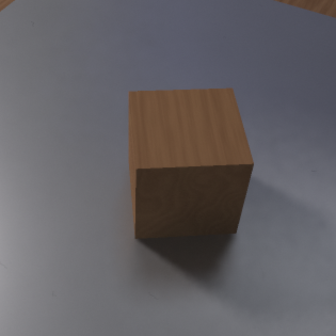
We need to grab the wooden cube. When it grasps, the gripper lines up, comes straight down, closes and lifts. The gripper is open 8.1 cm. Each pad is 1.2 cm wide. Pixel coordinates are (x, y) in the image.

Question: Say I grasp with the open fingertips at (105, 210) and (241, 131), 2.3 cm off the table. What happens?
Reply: It's held firmly, and lifts cleanly.
